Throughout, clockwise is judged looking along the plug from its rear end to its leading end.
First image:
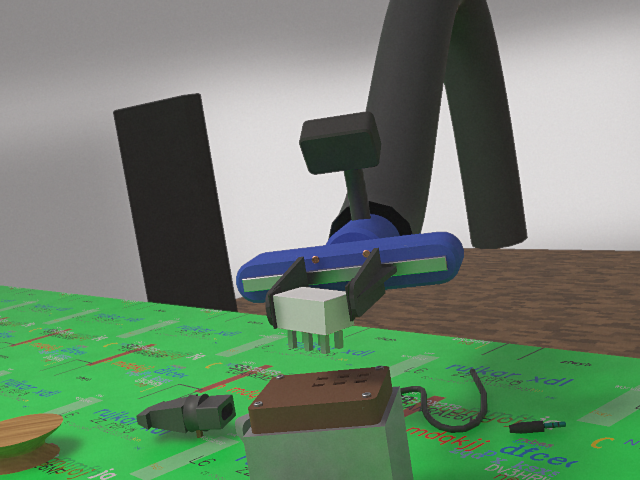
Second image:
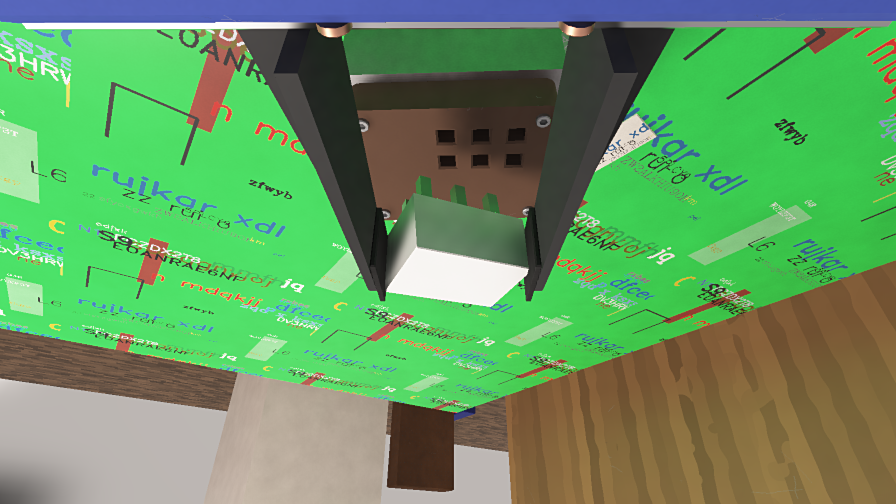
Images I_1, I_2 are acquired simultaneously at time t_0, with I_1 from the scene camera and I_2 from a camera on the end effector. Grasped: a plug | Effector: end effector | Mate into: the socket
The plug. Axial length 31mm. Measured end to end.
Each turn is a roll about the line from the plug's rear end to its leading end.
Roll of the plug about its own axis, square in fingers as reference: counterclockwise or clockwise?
Clockwise
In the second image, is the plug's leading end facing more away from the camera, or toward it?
Away
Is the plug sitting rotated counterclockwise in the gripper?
No
